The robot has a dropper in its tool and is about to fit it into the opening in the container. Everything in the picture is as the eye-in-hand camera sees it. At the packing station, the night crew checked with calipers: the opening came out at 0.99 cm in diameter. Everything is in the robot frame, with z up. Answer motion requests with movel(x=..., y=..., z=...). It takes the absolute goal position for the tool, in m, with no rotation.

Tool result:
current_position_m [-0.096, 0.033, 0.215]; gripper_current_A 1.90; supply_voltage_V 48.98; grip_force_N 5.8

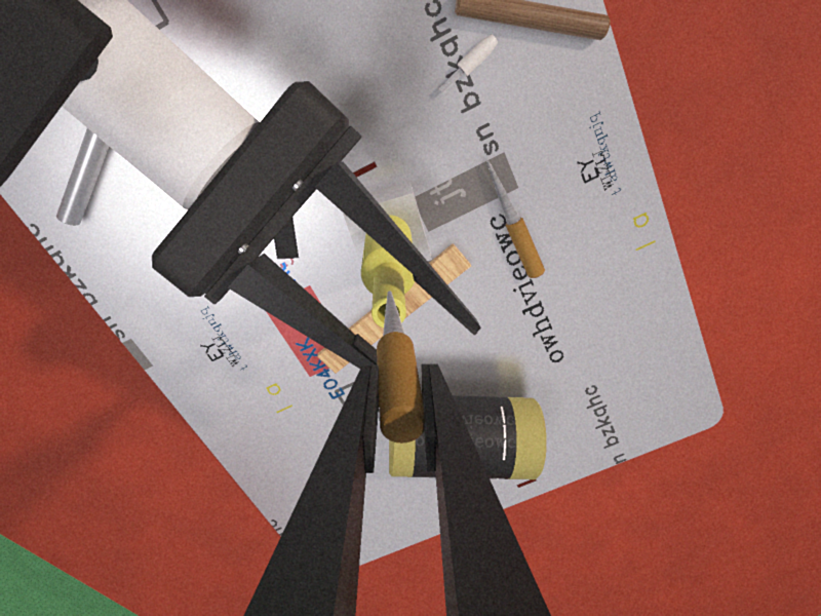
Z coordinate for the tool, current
0.215

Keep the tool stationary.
movel(x=-0.096, y=0.033, z=0.215)
